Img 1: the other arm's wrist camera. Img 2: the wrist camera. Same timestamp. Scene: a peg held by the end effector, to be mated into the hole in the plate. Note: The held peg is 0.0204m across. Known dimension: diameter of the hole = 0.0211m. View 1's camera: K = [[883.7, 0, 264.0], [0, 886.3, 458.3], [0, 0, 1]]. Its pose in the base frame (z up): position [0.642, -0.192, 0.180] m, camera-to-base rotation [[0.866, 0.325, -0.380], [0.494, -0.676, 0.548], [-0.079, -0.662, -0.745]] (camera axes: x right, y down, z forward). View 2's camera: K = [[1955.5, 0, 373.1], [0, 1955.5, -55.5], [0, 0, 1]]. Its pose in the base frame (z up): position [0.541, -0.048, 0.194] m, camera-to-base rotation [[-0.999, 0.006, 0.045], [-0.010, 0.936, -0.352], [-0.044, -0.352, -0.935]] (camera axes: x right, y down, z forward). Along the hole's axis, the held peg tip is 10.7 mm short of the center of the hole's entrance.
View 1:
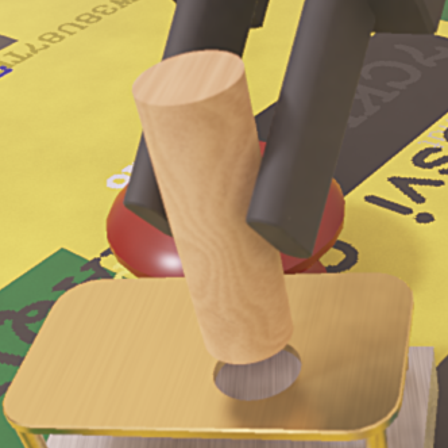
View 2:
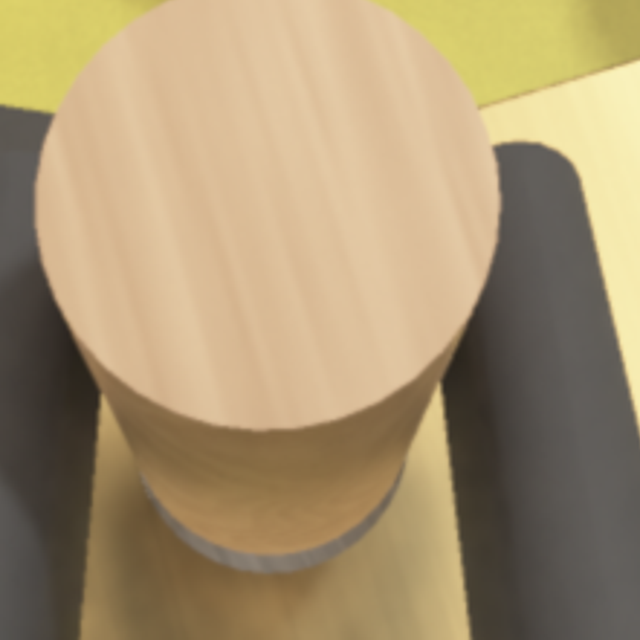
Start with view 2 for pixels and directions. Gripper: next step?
It's lined up and straight, so push it straight in.
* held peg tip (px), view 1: (248, 333)
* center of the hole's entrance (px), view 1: (256, 368)
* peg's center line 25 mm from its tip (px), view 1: (226, 238)
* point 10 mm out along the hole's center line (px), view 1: (249, 335)
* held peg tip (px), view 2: (271, 406)
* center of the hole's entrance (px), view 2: (273, 429)
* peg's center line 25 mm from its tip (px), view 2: (270, 340)
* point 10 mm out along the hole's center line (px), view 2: (272, 408)
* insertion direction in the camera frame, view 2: [-0.05, 0.38, 0.92]
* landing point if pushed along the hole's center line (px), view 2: (272, 429)
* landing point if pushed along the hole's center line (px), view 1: (257, 368)

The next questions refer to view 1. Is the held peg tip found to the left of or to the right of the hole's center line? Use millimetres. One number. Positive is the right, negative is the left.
0.0
